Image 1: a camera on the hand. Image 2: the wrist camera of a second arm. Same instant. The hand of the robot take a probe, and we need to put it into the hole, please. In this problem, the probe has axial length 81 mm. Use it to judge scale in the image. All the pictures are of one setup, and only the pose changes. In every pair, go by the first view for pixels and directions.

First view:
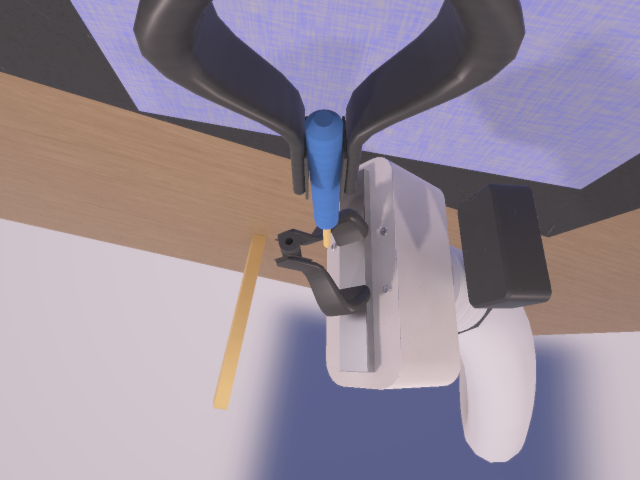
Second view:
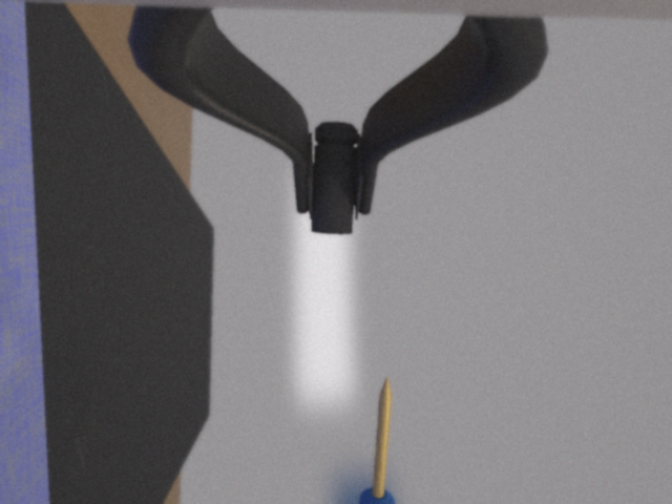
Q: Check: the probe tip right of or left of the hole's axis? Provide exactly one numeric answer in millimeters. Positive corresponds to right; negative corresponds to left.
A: 17
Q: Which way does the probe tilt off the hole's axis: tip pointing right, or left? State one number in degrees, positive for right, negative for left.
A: 1
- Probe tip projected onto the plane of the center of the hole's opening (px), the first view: (326, 266)
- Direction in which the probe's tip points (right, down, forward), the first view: [0.03, 0.34, 0.94]

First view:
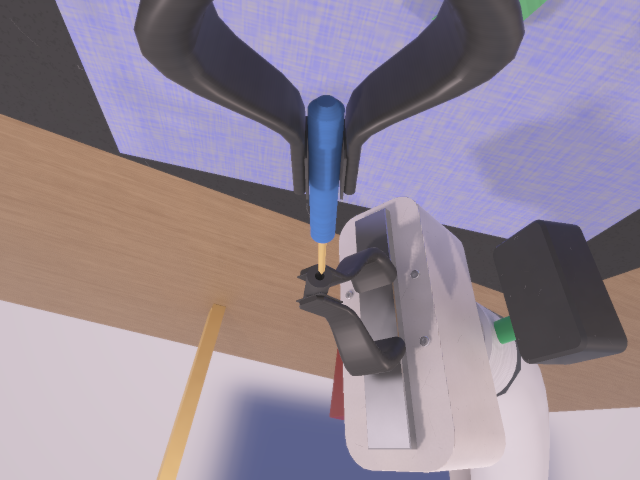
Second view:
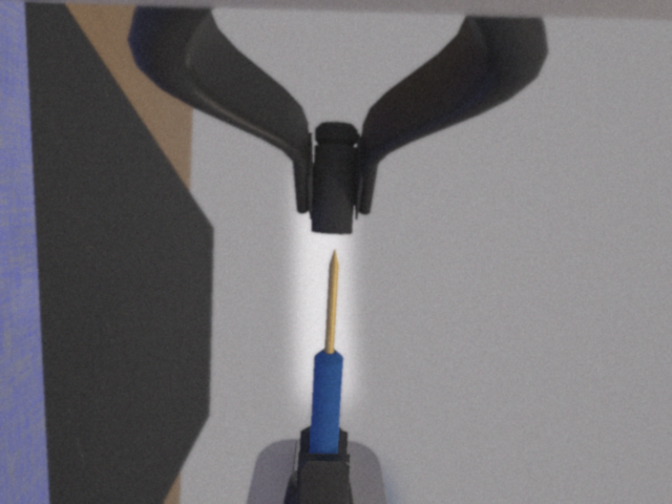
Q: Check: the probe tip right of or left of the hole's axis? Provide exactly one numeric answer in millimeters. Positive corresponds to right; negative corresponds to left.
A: 1
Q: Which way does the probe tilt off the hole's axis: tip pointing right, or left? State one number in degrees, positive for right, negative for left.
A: 6
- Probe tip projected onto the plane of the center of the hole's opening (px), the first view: (320, 278)
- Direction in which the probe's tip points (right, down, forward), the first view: [-0.01, 0.52, 0.85]
